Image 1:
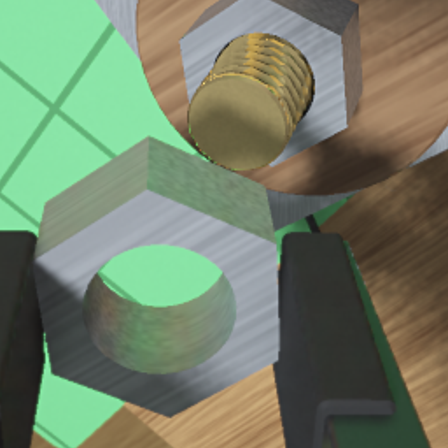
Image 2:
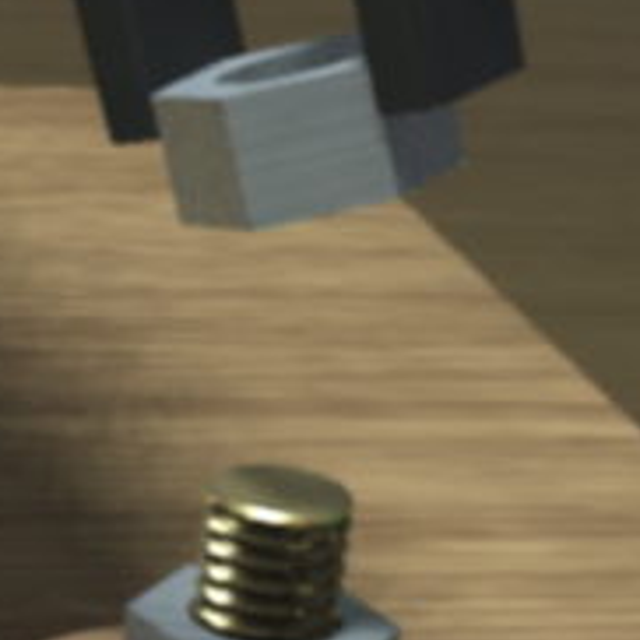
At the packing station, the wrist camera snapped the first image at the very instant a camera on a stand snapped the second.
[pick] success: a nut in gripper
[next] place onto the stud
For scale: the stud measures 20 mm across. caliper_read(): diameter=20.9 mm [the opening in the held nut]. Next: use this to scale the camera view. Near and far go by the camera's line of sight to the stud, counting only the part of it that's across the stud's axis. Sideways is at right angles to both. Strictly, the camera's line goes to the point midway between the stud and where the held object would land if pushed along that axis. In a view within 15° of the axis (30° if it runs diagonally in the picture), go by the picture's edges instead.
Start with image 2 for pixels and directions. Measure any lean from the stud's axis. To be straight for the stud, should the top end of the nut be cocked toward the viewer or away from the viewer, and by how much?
Toward the viewer, 6°
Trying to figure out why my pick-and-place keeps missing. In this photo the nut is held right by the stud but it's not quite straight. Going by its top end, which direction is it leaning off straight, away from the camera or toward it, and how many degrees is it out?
Away from the camera, 6°
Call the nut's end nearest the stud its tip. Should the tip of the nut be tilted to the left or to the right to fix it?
The tip should be tilted to the left.
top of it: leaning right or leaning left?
left
